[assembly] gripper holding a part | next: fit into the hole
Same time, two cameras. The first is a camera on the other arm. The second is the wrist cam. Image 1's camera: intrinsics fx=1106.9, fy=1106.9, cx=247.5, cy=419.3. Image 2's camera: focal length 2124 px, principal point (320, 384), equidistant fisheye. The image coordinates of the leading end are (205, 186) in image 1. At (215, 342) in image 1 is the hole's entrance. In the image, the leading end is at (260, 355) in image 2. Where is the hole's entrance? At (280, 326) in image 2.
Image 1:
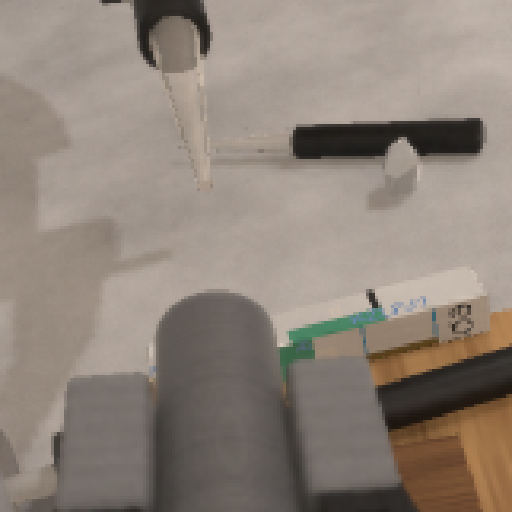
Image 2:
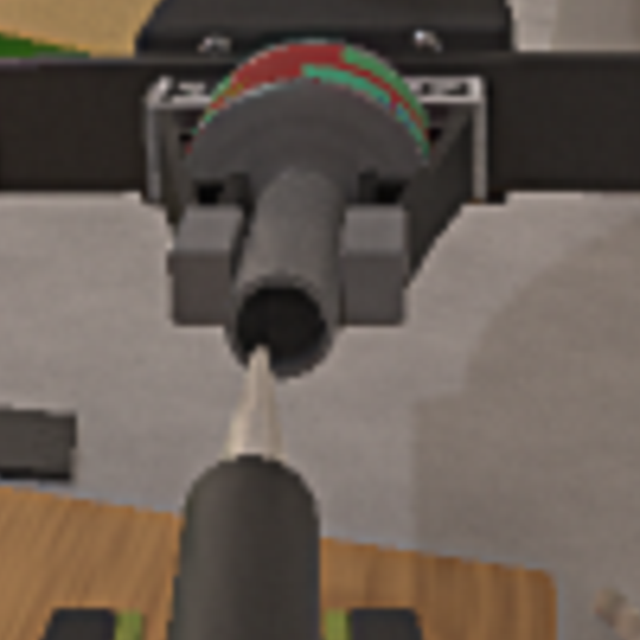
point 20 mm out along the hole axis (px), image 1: (207, 249)
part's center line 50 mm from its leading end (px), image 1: (172, 30)
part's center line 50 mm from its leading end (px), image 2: (249, 532)
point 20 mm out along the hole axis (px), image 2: (267, 386)
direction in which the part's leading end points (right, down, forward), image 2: [-0.01, -0.31, 0.95]
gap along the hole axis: 25.8 mm
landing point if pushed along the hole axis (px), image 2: (276, 281)
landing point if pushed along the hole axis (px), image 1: (214, 299)
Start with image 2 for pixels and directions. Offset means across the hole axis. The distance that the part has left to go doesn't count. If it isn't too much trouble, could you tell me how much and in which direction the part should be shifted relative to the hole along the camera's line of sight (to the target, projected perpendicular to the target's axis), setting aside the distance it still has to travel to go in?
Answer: 5.4 mm away from the camera
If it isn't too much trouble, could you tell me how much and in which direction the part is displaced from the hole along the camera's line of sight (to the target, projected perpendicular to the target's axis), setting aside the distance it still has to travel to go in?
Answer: 5.4 mm toward the camera
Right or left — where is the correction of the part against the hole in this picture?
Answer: Right
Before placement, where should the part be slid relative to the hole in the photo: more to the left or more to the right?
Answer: It should be slid more to the right.
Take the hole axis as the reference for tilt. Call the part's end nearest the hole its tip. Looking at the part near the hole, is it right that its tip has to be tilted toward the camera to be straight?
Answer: Yes
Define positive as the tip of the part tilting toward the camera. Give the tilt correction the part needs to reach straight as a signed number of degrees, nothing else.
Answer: 3
